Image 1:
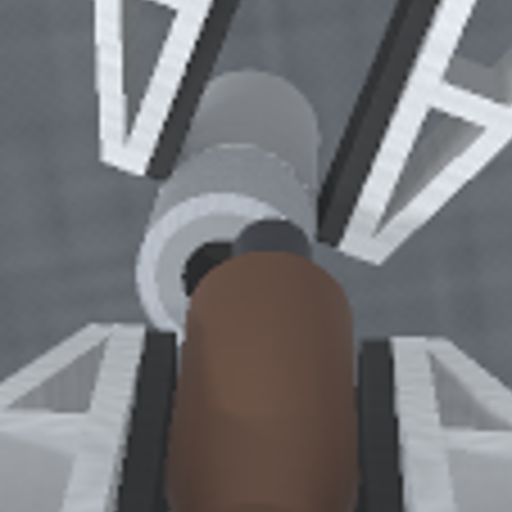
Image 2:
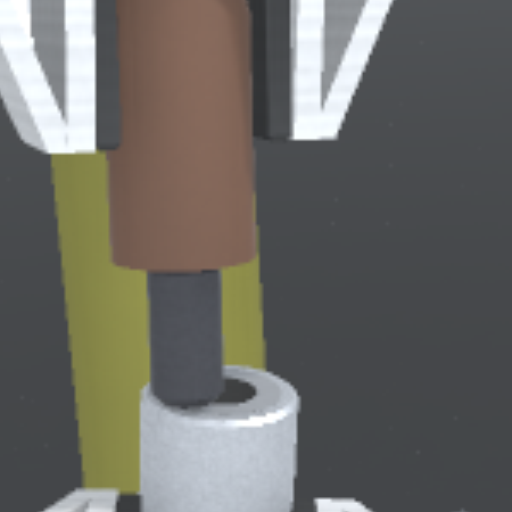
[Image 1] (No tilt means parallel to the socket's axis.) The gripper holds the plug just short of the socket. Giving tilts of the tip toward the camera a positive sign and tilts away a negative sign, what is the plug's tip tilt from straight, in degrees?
+7°
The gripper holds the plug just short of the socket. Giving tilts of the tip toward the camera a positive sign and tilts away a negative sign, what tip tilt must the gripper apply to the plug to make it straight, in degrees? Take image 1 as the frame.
-7°
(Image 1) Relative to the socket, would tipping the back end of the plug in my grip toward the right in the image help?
No
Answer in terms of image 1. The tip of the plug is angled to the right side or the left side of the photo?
It is angled to the left side.
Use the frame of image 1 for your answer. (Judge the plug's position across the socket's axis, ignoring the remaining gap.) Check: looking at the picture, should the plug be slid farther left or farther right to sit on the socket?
Farther left
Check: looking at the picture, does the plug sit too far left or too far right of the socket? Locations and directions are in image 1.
Too far right
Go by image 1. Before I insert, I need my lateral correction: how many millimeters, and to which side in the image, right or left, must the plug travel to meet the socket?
3.1 mm, left
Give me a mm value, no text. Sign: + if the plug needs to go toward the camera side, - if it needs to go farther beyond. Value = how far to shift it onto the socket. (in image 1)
-2.9
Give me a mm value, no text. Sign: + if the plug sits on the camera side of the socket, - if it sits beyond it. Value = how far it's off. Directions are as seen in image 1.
2.9
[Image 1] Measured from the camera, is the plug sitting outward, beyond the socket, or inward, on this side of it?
Inward
